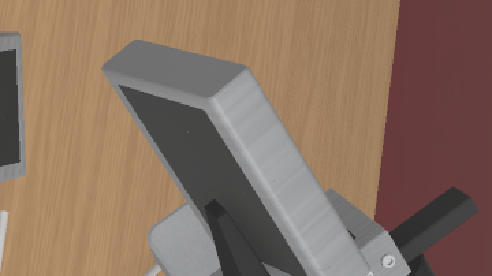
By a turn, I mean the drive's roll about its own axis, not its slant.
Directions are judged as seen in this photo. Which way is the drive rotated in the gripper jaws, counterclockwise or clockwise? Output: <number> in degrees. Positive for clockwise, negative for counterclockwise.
-11
